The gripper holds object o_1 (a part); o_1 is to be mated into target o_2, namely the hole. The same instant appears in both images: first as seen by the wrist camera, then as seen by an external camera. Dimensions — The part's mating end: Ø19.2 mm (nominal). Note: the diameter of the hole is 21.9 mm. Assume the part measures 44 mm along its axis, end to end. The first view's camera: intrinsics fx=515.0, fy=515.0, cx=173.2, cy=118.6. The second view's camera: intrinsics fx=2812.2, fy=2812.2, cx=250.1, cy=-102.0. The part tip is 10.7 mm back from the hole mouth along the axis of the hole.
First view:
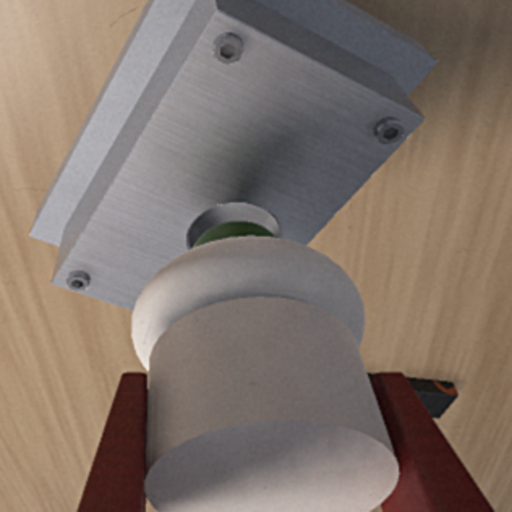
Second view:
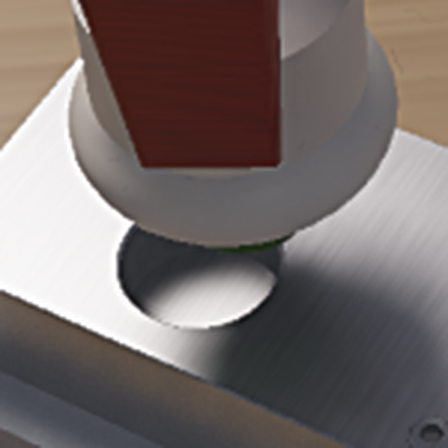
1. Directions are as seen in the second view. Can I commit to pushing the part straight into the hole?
No. Shift the part 7 mm left. Then slide it straight in.
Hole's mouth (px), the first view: (234, 239)
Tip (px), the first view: (235, 252)
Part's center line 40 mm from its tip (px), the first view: (265, 454)
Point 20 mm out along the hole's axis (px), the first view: (244, 309)
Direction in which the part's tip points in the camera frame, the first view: [-0.01, -0.54, 0.84]
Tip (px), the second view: (244, 200)
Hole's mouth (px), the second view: (199, 259)
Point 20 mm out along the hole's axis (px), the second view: (185, 162)
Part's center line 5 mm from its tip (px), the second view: (241, 176)
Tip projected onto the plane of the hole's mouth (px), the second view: (251, 251)
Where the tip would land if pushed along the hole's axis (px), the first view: (230, 217)
